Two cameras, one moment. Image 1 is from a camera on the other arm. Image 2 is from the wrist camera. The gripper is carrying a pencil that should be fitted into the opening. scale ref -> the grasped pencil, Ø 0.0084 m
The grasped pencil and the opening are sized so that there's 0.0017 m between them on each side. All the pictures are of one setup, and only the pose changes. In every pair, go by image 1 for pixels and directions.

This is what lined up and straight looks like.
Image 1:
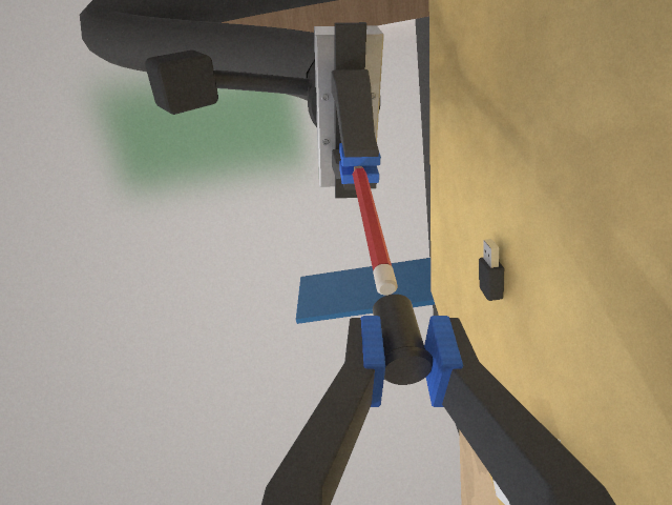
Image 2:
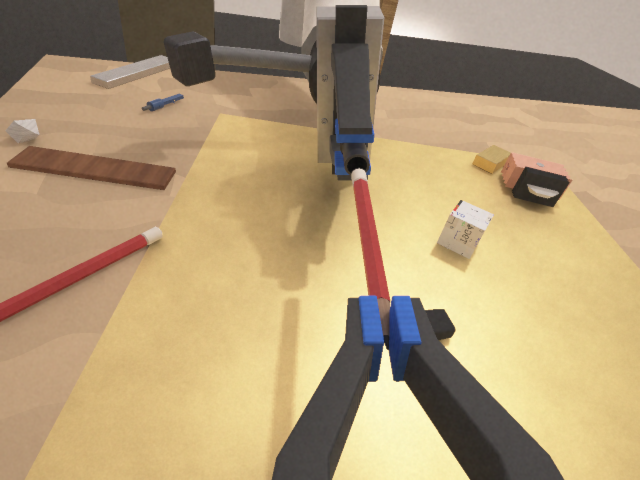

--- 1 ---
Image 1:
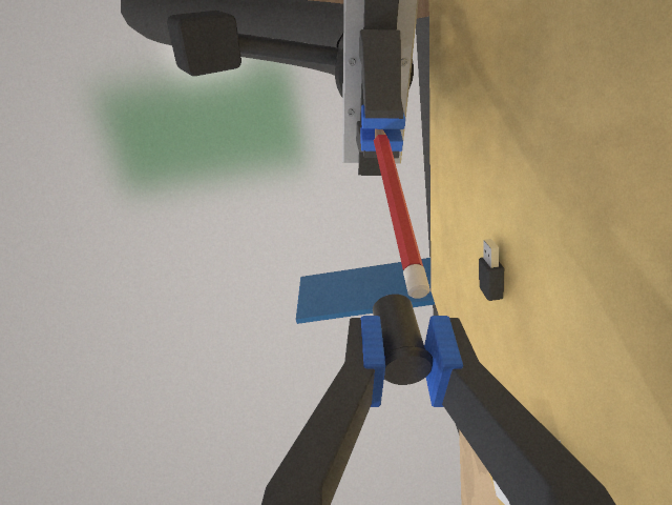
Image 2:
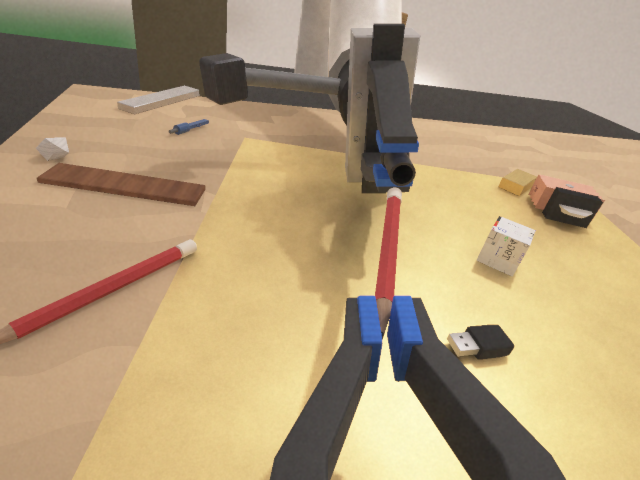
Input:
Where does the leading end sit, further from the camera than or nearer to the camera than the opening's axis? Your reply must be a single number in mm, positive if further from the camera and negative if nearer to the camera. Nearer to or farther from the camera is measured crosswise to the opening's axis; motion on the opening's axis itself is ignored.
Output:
-0.7
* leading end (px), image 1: [419, 293]

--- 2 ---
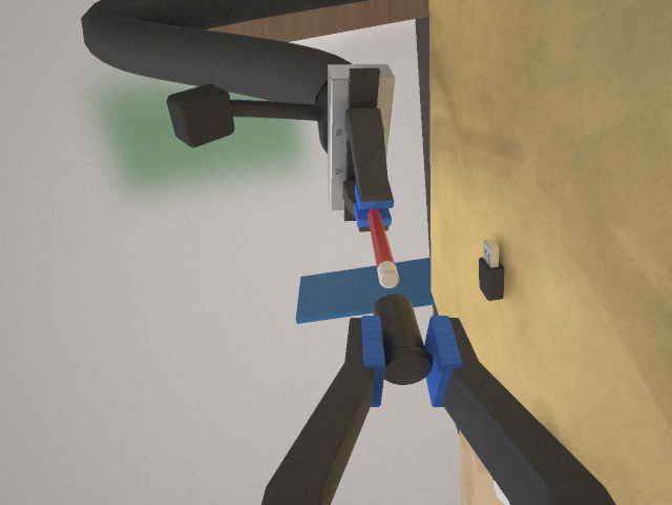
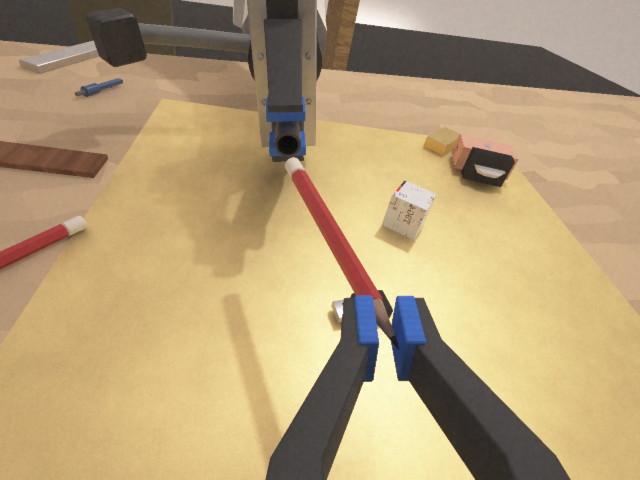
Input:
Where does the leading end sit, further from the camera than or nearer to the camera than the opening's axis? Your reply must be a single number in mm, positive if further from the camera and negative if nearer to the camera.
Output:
2.3
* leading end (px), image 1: [389, 280]

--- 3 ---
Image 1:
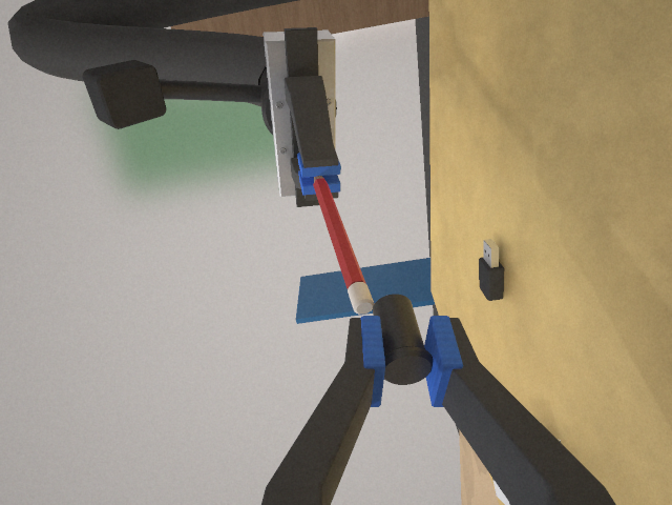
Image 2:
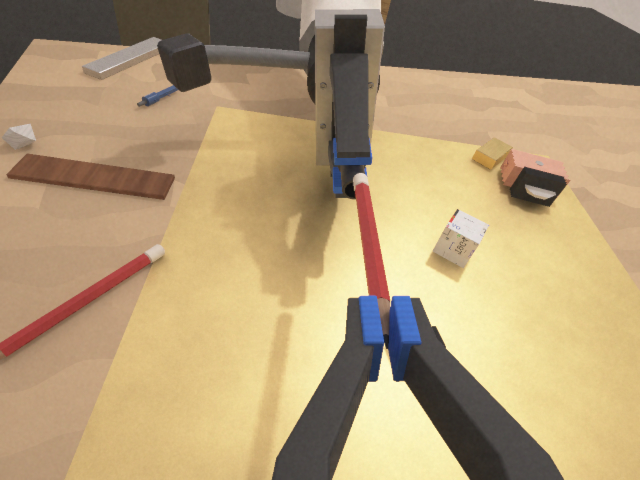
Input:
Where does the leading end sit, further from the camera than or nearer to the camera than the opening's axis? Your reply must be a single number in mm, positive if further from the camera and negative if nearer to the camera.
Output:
0.3
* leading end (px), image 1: [364, 308]

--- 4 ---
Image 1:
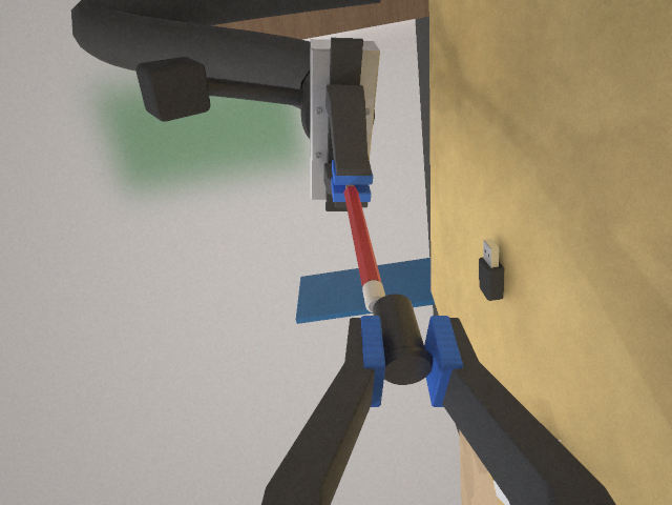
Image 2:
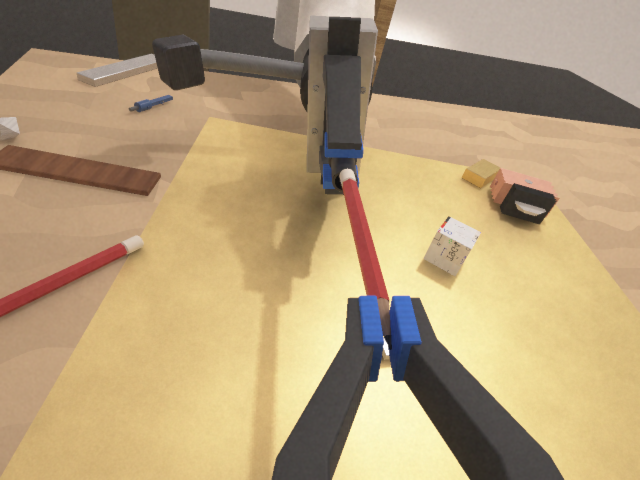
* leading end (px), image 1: [376, 306]

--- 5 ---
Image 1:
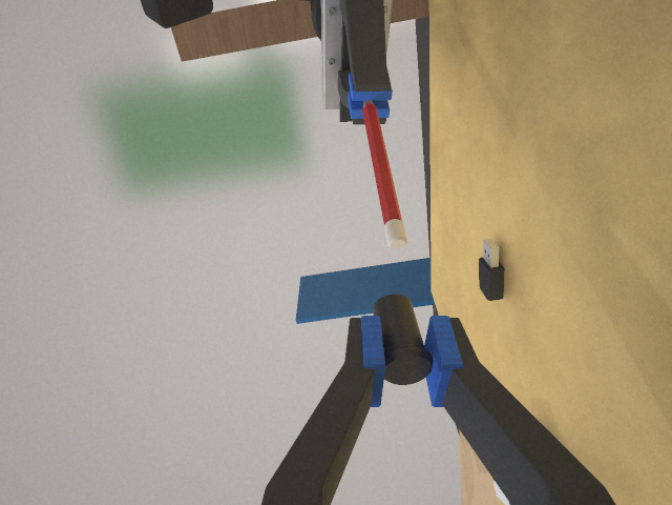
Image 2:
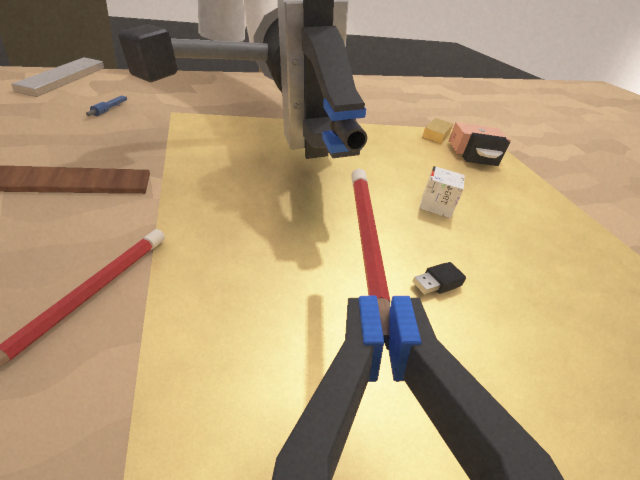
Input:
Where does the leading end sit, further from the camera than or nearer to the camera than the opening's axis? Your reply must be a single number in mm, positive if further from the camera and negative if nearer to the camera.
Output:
-5.6
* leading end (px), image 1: [397, 244]
